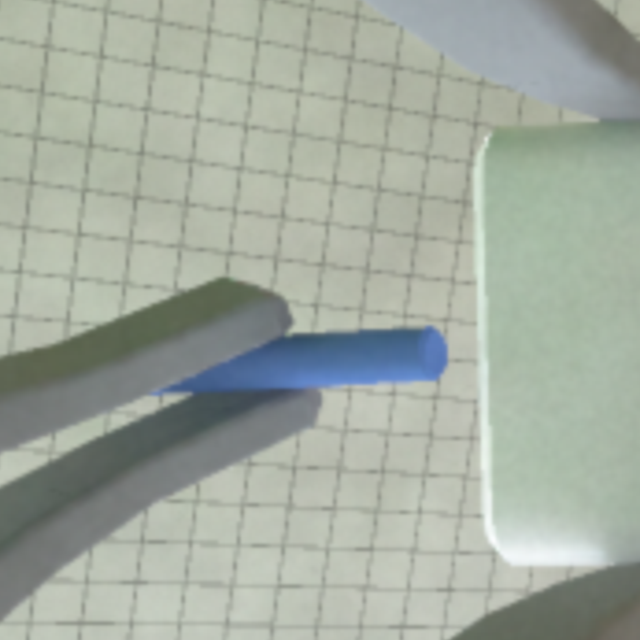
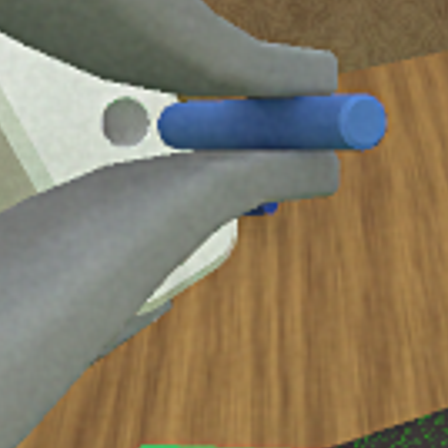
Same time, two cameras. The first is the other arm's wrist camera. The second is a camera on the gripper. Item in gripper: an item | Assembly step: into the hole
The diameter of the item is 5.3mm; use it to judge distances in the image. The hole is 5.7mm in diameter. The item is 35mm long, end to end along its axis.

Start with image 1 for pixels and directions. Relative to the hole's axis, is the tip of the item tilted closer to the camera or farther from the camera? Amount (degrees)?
Closer, 0.7°

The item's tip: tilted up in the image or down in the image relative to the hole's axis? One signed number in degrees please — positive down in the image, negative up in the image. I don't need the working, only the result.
-1.4
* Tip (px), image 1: (437, 353)
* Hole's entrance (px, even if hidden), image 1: (529, 358)
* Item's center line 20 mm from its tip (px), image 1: (243, 363)
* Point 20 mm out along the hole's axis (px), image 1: (330, 363)
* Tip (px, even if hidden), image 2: (177, 126)
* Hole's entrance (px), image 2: (126, 123)
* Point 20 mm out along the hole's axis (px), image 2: (217, 125)
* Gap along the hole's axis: 10 mm
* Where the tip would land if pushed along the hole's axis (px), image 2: (136, 125)
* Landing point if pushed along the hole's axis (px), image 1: (532, 350)
